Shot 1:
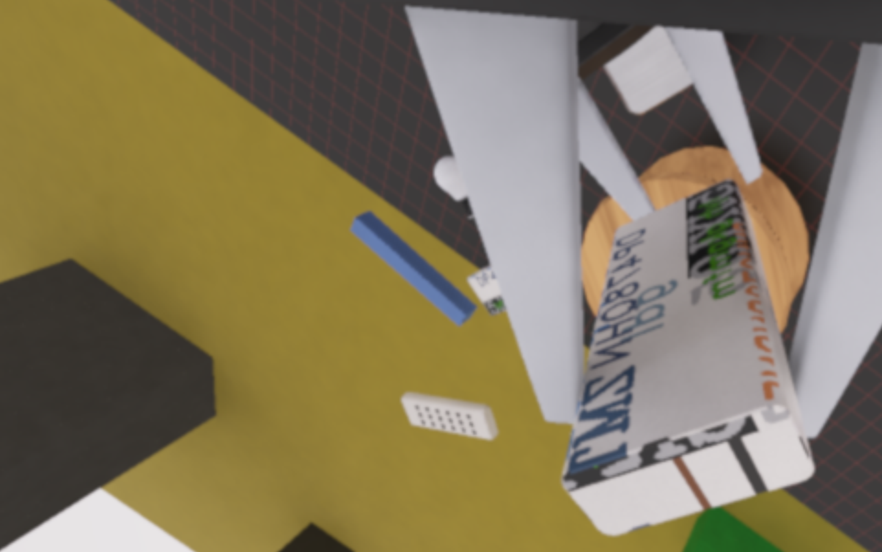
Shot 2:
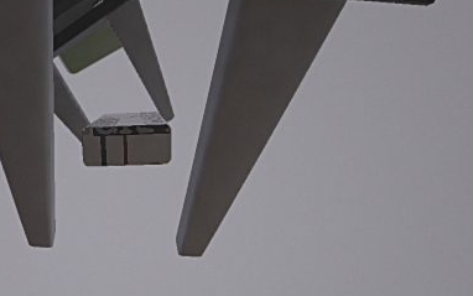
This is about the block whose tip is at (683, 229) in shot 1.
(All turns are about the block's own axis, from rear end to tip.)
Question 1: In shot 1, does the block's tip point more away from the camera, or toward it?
away
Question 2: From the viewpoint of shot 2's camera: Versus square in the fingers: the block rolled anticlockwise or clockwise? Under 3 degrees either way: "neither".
clockwise
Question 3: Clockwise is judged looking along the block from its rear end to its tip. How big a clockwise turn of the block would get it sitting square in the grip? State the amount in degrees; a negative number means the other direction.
+29
